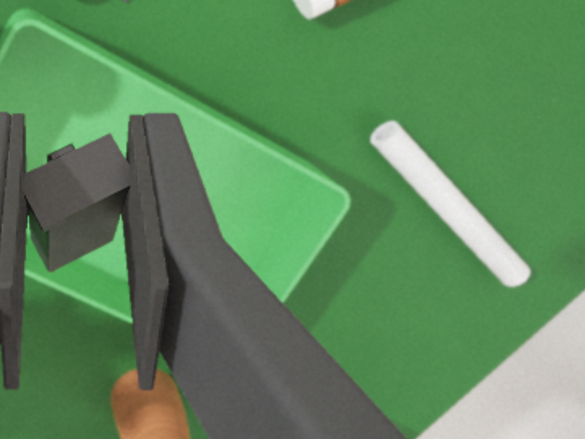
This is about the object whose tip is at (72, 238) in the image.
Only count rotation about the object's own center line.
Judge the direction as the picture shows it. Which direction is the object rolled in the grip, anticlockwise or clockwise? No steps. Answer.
anticlockwise

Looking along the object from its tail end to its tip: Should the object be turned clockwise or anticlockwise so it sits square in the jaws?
clockwise

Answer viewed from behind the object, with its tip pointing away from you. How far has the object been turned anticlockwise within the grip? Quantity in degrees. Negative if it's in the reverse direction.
+28
